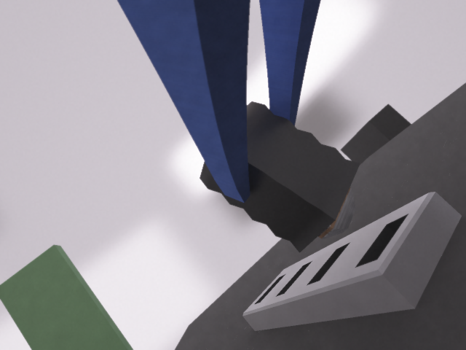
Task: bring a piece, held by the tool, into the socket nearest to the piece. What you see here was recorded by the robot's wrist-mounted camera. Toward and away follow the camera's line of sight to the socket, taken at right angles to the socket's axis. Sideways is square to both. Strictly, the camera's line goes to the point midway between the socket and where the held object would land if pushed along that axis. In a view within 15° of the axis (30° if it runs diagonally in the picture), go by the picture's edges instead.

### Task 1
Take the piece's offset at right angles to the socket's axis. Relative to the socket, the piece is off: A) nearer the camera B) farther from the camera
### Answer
B
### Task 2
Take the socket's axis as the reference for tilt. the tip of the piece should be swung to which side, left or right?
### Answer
left
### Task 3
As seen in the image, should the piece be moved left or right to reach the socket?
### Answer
Right
